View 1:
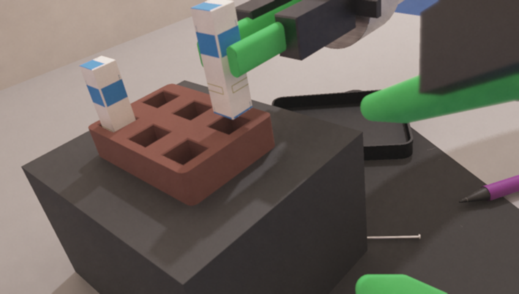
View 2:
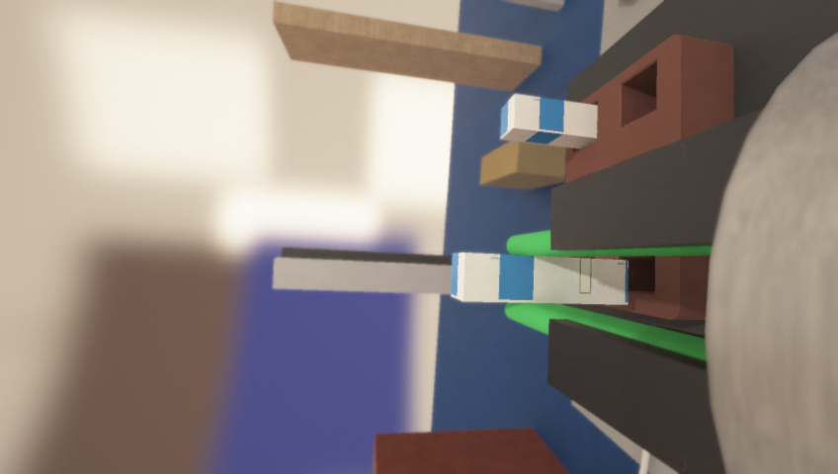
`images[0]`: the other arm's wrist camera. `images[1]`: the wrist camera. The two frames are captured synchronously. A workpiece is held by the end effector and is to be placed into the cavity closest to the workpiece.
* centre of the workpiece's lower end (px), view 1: (233, 110)
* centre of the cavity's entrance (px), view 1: (229, 122)
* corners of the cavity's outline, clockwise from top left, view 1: (207, 126), (229, 112), (251, 119), (229, 134)
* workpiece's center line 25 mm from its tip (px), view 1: (226, 76)
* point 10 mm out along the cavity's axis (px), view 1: (226, 109)
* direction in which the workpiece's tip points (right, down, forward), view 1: [0.15, 0.83, 0.54]
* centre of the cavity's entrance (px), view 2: (634, 268)
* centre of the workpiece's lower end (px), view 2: (613, 281)
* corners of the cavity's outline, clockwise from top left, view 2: (617, 245), (653, 243), (653, 294), (617, 290)
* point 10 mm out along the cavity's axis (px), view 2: (614, 267)
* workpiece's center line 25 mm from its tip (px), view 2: (561, 279)
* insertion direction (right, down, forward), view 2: [0.98, 0.06, 0.18]
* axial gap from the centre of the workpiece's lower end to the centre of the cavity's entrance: 10.7 mm
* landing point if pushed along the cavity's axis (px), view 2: (634, 281)
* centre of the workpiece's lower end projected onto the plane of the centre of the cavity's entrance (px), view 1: (236, 124)
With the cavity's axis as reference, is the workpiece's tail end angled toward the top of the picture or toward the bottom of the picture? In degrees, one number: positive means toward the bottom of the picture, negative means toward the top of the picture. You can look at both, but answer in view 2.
0
